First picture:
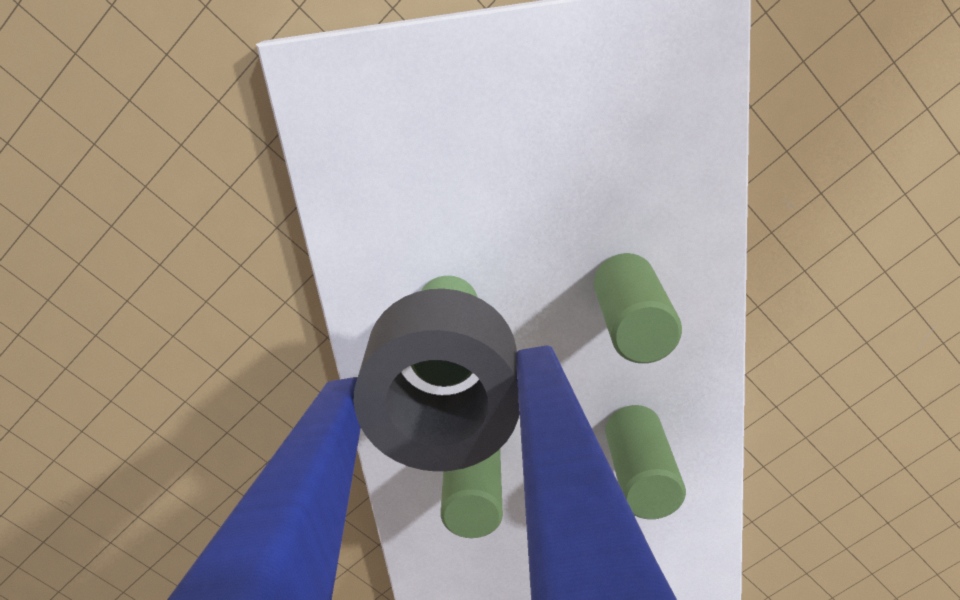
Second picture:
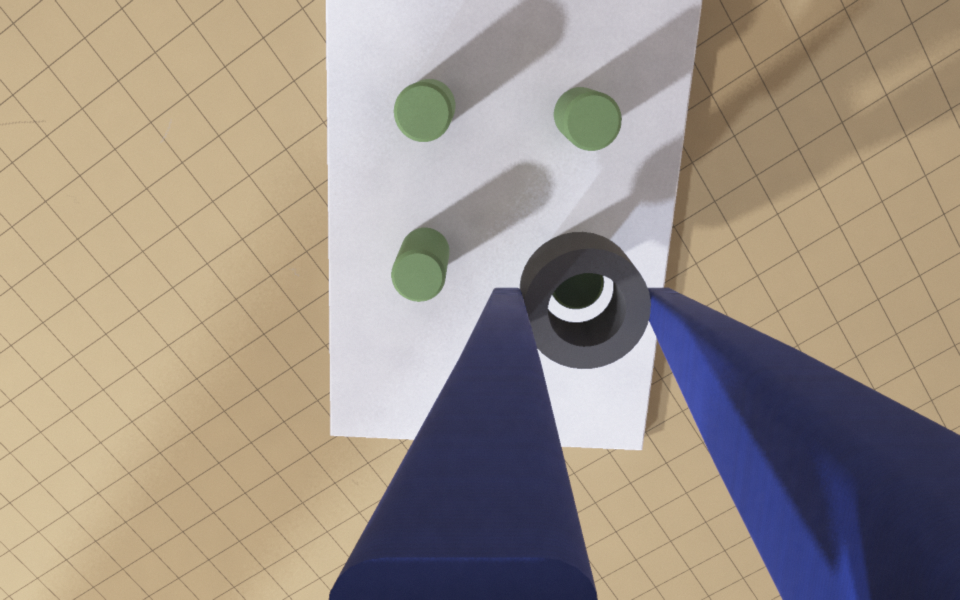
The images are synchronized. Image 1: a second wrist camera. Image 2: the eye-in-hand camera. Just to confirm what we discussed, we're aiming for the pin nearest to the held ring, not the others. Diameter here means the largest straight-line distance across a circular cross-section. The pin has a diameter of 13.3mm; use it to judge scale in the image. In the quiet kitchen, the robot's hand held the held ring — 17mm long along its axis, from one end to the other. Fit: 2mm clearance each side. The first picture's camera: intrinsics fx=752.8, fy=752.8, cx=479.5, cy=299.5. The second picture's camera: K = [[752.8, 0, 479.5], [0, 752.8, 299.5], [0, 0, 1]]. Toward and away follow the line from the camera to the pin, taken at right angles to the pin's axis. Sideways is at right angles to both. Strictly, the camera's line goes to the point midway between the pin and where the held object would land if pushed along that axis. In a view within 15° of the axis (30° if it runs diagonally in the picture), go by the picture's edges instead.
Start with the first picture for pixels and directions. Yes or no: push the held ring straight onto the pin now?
Yes. It's lined up and straight, so push it straight on.
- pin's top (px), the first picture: [443, 359]
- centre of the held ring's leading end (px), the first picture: [442, 355]
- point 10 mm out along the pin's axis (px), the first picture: [440, 387]
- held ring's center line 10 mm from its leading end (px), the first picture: [439, 383]
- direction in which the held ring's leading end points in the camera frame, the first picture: [0.00, -0.43, 0.90]
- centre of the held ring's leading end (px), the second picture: [577, 288]
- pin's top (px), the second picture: [577, 284]
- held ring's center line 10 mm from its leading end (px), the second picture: [583, 301]
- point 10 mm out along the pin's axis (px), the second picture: [582, 297]
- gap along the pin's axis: 0.2 mm
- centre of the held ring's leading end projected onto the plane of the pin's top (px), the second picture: [577, 288]
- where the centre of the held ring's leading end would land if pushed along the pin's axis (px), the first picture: [442, 355]
